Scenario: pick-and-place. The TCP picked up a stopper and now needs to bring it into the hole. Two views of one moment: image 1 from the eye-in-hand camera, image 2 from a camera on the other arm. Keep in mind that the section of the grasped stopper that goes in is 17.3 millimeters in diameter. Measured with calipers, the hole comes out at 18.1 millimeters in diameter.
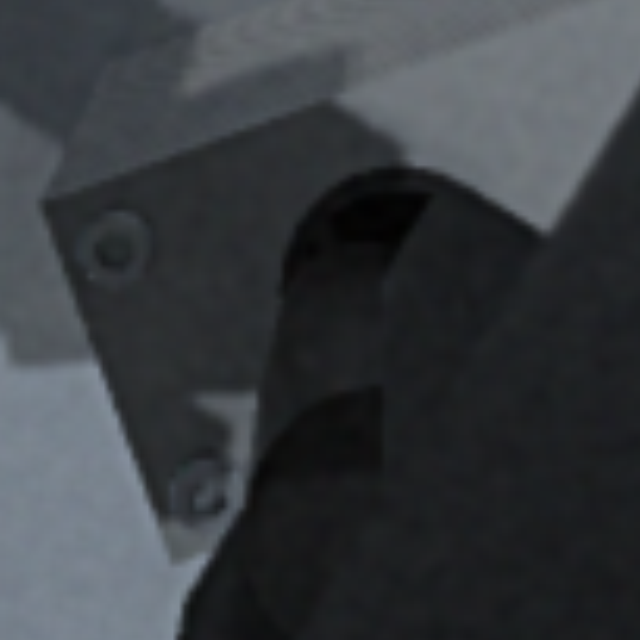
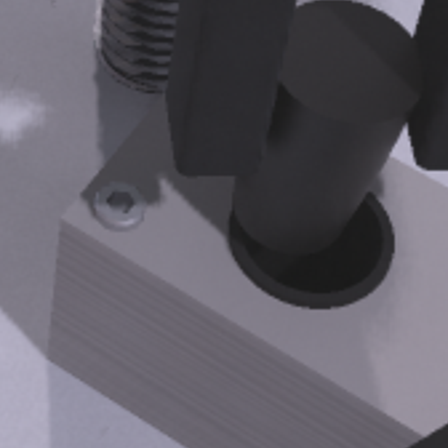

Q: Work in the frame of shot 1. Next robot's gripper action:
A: Tilt the stopper's tail end 2.9° left and 4.0° away from the camera, pivoting on its tip. Shift the stopper 3 mm right and 2 mm toward the camera. Then slide it straight in.
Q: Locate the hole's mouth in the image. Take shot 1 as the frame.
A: (400, 291)
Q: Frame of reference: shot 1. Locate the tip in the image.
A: (362, 328)
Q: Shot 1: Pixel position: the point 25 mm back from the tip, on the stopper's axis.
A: (374, 480)
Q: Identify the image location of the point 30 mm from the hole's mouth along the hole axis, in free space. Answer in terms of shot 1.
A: (403, 498)
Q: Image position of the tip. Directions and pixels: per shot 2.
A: (288, 206)
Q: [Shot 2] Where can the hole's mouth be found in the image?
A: (311, 232)
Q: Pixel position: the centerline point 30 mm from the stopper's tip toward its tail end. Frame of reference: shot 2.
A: (346, 63)
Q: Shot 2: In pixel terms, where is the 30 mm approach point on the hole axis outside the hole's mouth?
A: (349, 91)
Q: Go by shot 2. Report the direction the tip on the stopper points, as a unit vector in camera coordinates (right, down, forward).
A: [-0.07, 0.64, 0.76]
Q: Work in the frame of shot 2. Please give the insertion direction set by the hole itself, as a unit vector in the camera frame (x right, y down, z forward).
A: [0.02, 0.65, 0.76]
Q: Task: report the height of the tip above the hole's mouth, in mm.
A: 3 mm
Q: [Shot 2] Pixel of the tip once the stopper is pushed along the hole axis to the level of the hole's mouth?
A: (285, 220)
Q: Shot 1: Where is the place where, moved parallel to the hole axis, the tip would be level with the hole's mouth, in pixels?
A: (362, 309)
